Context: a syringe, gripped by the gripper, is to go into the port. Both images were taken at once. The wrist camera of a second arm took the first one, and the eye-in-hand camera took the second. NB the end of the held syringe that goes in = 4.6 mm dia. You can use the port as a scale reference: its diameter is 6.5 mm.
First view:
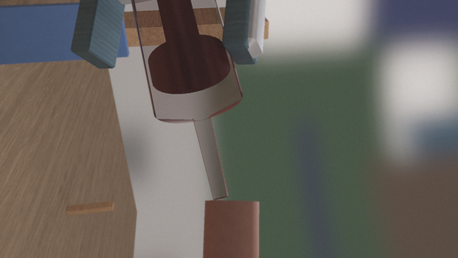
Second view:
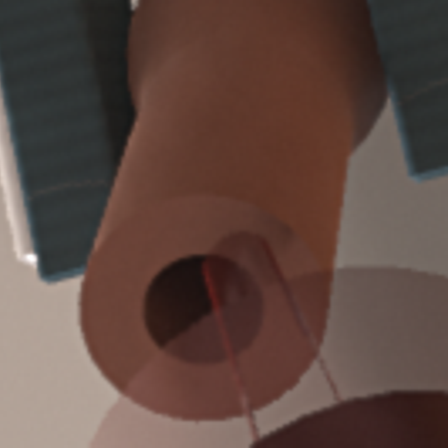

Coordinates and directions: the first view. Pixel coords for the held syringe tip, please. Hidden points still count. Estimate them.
(220, 198)

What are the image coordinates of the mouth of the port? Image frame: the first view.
(232, 201)

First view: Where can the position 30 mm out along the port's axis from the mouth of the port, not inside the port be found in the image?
(234, 84)

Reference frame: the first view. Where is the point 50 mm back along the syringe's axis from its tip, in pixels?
(178, 19)

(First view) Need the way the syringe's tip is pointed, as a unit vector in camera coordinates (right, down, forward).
[0.24, 0.93, -0.28]

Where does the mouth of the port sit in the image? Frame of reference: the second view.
(203, 309)

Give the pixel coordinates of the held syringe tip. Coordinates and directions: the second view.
(238, 263)

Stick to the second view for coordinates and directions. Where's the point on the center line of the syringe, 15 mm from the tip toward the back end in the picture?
(293, 409)

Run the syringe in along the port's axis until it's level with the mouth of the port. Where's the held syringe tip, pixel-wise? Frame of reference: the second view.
(240, 257)

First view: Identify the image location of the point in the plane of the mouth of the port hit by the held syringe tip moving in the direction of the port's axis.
(220, 200)

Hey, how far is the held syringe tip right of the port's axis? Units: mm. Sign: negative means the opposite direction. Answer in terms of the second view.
+1

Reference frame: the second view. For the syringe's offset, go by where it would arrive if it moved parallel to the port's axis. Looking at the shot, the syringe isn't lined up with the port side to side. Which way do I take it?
Left

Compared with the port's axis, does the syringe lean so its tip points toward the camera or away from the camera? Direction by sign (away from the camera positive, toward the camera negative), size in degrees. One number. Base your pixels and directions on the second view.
+4

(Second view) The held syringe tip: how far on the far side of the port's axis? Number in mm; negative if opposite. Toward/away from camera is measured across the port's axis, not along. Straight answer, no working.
-3

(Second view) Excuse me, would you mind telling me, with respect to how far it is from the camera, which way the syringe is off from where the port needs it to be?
Too near the camera

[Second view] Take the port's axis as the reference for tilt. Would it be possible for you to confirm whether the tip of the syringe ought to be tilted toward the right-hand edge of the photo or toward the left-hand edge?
It ought to be tilted toward the right-hand edge.

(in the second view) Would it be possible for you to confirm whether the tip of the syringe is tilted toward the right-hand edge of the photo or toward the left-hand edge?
It is tilted toward the left-hand edge.

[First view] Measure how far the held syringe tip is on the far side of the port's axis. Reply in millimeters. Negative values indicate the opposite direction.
-2

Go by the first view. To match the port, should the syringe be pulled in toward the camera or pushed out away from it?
Pushed out
